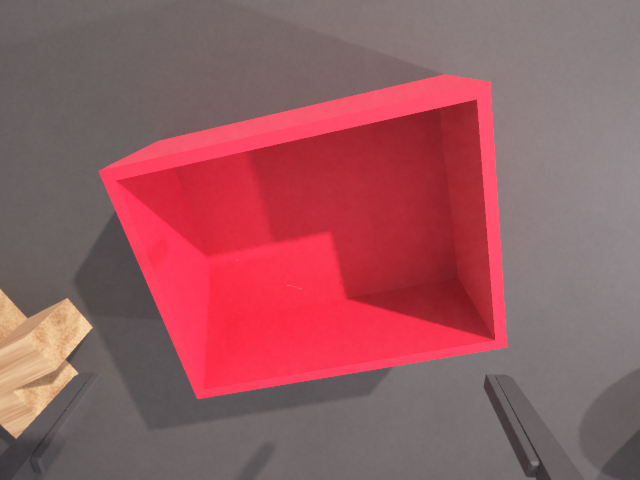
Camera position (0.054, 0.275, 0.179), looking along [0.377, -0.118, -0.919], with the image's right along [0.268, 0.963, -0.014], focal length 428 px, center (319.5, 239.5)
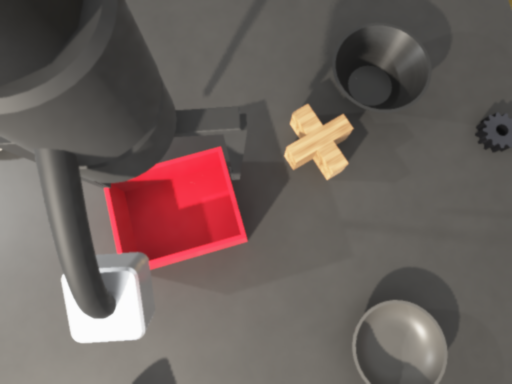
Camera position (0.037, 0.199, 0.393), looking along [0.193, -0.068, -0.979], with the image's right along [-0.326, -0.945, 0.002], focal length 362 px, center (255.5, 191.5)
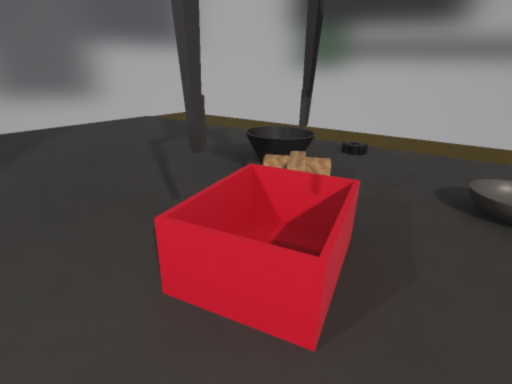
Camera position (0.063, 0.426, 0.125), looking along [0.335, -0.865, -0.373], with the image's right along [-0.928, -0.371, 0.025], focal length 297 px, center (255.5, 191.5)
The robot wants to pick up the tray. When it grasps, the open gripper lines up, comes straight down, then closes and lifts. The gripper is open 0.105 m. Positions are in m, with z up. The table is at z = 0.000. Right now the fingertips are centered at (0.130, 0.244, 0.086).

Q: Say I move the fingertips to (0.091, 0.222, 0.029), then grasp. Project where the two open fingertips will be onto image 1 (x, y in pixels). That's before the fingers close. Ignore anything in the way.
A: (75, 202) and (356, 202)

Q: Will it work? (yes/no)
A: yes

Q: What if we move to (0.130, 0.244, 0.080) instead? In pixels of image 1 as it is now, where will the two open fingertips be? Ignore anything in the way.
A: (114, 362) and (476, 364)

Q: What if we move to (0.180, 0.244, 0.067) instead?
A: (192, 446) and (483, 448)

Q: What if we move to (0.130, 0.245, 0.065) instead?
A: (136, 330) and (462, 331)
